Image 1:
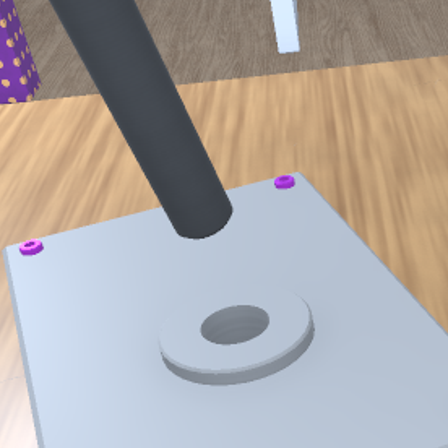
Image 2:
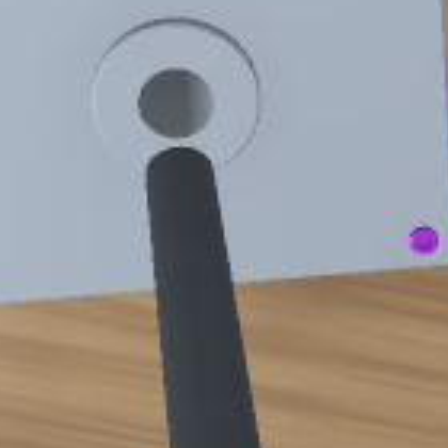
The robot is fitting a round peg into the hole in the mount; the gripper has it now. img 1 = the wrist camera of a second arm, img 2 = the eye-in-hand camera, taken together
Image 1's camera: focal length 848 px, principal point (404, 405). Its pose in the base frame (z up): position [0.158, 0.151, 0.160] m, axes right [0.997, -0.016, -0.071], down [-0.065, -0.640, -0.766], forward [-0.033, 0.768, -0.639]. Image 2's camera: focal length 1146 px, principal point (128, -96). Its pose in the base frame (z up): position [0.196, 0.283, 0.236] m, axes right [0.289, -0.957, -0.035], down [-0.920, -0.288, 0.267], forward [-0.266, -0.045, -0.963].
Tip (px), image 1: (206, 223)
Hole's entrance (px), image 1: (235, 324)
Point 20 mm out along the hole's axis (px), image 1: (207, 206)
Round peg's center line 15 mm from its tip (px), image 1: (159, 131)
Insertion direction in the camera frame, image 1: [0.07, 0.77, 0.64]
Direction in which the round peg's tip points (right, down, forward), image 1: [0.24, 0.65, 0.72]
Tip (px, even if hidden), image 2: (178, 168)
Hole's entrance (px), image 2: (176, 103)
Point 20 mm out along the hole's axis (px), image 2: (176, 173)
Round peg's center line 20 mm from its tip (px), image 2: (194, 287)
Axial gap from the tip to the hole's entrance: 17.6 mm
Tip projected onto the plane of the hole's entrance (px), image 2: (177, 107)
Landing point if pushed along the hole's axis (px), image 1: (231, 326)

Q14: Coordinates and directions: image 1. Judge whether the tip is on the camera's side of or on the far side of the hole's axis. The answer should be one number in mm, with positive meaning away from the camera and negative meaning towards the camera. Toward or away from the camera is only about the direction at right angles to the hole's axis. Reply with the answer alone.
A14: -0.3

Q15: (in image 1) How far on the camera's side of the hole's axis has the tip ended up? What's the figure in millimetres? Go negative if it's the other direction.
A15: 0.3

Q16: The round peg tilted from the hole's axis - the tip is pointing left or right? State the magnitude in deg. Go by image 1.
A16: 12° right

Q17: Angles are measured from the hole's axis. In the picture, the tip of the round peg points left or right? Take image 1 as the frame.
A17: right

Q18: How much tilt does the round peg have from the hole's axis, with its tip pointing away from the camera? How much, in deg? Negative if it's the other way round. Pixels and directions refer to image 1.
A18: 5

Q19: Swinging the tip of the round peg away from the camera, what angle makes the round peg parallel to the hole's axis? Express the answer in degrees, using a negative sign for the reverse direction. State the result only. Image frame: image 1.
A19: -5

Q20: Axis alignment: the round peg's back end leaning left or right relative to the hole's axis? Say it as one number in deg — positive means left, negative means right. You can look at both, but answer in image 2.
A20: -4
